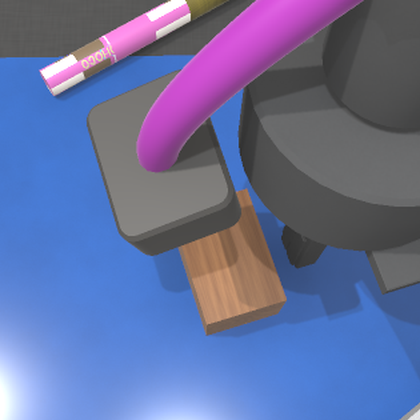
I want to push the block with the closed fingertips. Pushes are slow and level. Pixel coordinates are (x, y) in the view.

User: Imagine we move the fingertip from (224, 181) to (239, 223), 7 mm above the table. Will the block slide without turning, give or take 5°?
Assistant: No
